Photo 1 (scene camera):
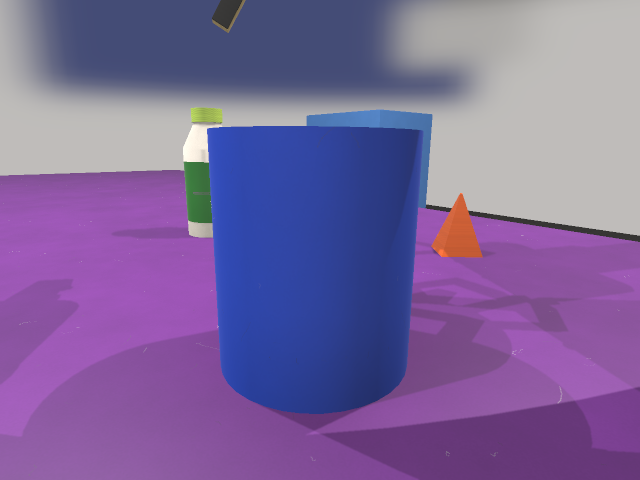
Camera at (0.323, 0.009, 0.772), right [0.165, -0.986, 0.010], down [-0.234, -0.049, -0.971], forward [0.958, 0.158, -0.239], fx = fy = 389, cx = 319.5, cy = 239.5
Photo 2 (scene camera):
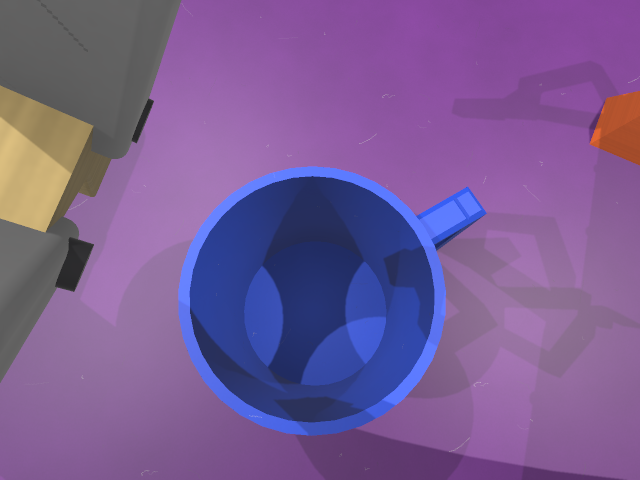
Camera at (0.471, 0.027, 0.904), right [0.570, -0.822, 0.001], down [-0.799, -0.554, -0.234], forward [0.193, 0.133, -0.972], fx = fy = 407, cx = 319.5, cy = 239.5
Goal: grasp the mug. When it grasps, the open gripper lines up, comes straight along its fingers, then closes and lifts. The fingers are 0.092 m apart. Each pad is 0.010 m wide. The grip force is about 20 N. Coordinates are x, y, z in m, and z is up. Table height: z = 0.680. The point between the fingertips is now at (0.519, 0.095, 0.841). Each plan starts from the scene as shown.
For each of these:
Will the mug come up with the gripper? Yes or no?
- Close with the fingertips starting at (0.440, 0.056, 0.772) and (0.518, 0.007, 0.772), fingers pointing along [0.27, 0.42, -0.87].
Yes
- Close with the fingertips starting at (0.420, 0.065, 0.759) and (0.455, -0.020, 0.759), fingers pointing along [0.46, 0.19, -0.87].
No
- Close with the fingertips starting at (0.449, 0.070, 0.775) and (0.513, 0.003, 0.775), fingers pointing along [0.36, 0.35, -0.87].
Yes
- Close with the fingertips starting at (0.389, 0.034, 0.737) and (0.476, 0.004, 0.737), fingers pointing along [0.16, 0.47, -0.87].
No
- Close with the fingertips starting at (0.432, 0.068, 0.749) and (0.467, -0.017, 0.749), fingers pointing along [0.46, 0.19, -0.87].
No
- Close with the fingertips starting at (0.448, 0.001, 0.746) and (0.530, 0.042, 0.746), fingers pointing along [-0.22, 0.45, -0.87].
Yes
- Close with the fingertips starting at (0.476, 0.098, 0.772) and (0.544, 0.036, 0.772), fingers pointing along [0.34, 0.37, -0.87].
No
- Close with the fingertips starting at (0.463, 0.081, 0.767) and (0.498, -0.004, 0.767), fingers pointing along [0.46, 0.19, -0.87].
Yes
